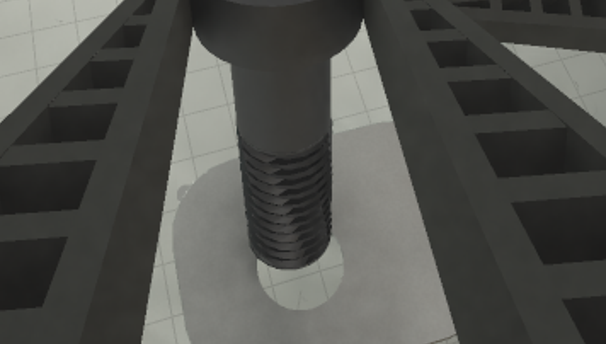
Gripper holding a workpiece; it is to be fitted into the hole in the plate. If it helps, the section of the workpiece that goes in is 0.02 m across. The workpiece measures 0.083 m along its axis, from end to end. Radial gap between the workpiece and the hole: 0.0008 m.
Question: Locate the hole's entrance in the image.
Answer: x=300, y=262
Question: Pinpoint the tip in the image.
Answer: x=290, y=234
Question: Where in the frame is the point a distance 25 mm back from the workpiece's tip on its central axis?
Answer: x=286, y=164
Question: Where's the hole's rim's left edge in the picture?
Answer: x=257, y=262
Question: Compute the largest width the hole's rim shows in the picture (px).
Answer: 92 px
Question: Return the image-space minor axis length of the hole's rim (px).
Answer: 87 px
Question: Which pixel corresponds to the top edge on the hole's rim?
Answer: x=301, y=218
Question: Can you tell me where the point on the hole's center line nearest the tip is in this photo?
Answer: x=302, y=251
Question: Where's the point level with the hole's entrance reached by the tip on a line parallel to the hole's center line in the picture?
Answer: x=289, y=246
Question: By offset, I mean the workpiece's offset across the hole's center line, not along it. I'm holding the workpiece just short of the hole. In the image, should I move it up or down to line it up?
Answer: down
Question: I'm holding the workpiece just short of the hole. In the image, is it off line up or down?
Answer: up
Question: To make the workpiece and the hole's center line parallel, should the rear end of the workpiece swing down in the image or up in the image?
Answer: Down
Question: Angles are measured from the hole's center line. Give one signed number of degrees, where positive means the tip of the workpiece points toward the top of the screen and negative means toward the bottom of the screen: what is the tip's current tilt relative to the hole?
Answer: -21
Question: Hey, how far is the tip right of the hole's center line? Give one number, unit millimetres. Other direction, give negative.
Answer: -3
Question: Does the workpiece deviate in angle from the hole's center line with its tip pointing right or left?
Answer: Right
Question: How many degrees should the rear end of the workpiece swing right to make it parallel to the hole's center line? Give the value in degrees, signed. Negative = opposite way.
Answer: 4
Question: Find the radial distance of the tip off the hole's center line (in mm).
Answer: 5 mm
